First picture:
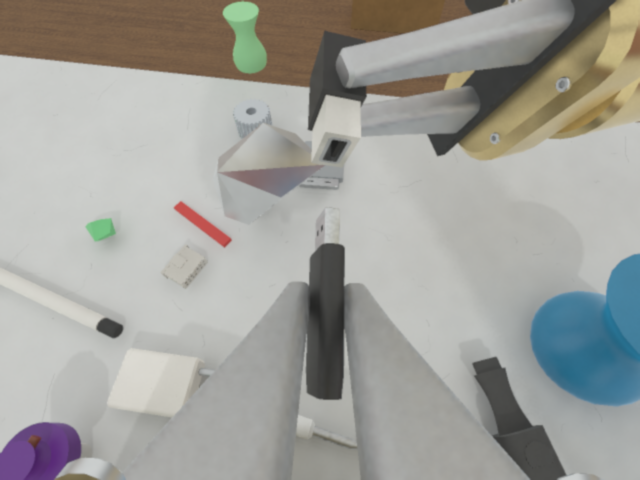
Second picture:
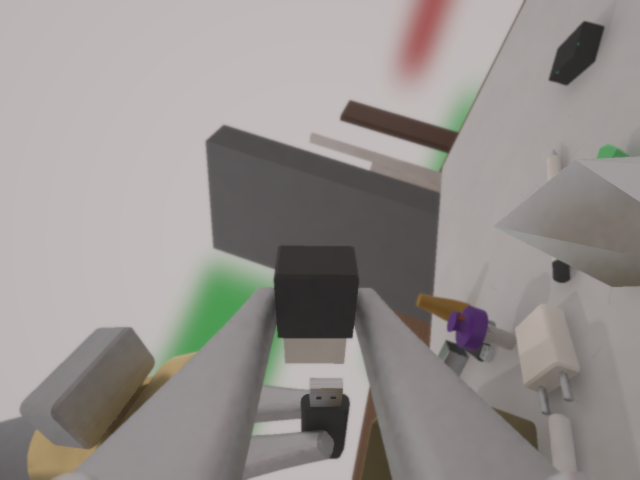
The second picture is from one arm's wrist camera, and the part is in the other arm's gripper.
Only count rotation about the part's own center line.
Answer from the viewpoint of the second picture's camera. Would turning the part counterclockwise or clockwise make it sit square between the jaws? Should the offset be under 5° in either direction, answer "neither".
clockwise

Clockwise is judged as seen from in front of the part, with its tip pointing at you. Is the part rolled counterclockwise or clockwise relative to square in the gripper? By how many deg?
counterclockwise, 15°
